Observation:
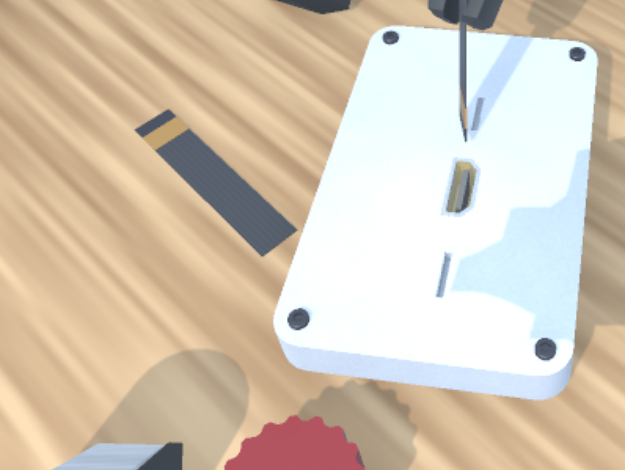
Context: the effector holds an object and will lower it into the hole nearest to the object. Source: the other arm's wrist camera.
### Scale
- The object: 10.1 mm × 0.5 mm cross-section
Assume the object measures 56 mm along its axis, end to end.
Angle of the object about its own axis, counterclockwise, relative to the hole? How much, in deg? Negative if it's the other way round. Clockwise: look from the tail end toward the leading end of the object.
17

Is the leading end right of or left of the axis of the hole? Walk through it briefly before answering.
Leading end at x=463, y=128, hole at x=477, y=112
Gap along the axis ≈ 1.9 mm
Pushed straight in, it lands at x=463, y=133
Its miss has a component of 15.0 px left
Scale that way ≈ 4.07 px/mm
Offset = 15.0 / 4.07 = 3.7 mm
Answer: left

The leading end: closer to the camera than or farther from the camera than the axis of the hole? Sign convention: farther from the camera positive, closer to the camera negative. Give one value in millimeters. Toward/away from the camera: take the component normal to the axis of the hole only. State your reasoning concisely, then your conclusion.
Leading end at x=463, y=128, hole at x=477, y=112
Gap along the axis ≈ 1.9 mm
Pushed straight in, it lands at x=463, y=133
Its miss has a component of 20.0 px closer to the camera
Scale that way ≈ 3.06 px/mm
Offset = 20.0 / 3.06 = 6.5 mm
Answer: -6.5

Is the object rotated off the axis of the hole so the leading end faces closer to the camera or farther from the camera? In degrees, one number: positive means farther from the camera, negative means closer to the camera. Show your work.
If it were straight, the object would be seen about 41° from end-on
It's seen about 51° from end-on
Its tail end leans 51 - 41 = 10° farther from the camera, so its leading end points closer to the camera
Answer: -10

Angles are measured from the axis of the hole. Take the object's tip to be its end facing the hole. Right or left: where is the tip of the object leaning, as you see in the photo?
left

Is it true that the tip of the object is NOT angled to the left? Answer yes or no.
no

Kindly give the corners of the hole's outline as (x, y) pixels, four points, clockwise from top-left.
x=478, y=96, x=483, y=97, x=476, y=129, x=471, y=129

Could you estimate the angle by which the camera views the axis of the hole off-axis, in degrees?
42

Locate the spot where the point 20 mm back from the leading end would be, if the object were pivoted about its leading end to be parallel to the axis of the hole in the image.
x=459, y=70
